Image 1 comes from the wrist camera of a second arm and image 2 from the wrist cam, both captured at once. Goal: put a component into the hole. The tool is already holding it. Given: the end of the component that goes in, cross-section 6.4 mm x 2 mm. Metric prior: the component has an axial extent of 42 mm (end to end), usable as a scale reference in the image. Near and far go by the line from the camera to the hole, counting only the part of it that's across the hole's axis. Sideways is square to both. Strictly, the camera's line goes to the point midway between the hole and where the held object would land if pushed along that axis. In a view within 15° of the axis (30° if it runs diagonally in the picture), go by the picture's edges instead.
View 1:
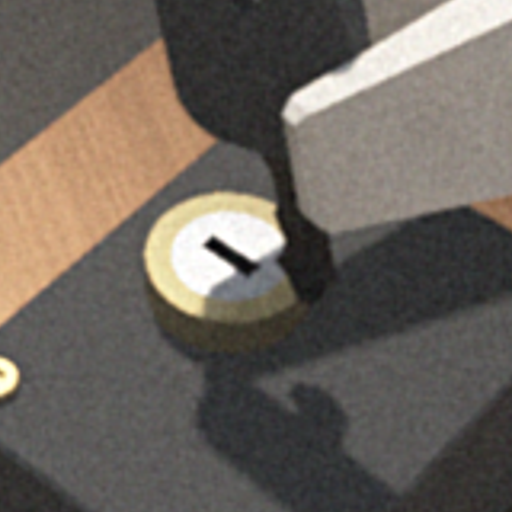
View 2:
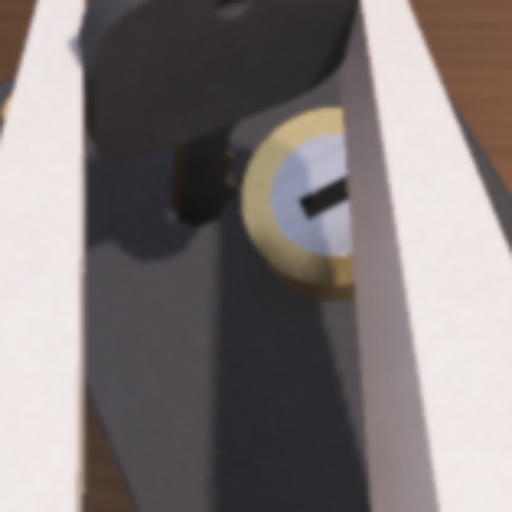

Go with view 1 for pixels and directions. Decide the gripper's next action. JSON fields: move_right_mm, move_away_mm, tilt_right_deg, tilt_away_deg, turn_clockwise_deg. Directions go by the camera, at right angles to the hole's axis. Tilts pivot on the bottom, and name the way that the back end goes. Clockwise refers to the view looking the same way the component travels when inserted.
{"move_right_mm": -8.8, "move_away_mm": 8.5, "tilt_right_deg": 14, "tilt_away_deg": -10, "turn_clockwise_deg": 1}

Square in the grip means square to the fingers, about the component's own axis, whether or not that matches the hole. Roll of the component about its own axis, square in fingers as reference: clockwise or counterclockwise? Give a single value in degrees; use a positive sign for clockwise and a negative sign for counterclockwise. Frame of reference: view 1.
-24
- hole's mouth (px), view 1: (230, 256)
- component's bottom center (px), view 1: (310, 297)
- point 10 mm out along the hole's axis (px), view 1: (235, 193)
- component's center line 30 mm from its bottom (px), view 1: (264, 53)
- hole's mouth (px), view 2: (334, 194)
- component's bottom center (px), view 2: (203, 215)
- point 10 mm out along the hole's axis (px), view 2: (318, 154)
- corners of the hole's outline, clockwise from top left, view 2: (297, 199), (360, 167), (372, 188), (308, 221)
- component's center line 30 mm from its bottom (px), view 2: (223, 40)
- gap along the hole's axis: 4.7 mm
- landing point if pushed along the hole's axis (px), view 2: (214, 232)
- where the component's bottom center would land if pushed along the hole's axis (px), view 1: (306, 326)

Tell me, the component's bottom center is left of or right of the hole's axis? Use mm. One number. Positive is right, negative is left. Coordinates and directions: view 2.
-12.0

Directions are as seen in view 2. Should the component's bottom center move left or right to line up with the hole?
right
